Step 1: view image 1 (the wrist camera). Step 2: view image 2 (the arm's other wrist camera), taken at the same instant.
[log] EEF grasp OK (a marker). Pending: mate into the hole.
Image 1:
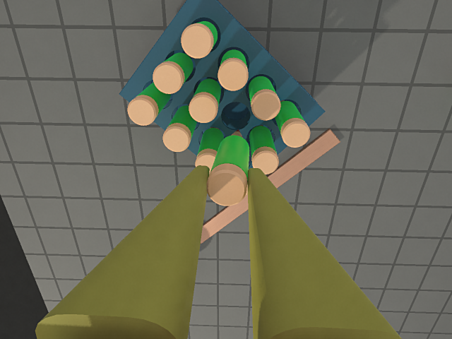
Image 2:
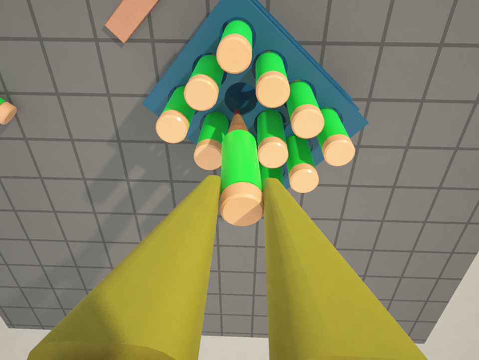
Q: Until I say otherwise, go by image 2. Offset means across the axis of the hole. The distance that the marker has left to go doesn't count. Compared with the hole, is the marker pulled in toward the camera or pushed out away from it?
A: Pulled in
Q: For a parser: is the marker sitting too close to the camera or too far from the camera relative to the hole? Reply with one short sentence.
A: It is too close to the camera.
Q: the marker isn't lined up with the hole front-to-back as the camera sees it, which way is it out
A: forward, toward the camera
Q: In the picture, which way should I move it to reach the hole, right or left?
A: right
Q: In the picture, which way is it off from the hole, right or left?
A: left
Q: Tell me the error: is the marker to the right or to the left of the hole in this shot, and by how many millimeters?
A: To the left, 1.9 millimeters
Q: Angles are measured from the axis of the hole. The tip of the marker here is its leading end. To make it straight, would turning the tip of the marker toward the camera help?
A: No
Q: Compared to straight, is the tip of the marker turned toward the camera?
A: Yes
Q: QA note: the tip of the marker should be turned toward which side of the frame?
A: Right
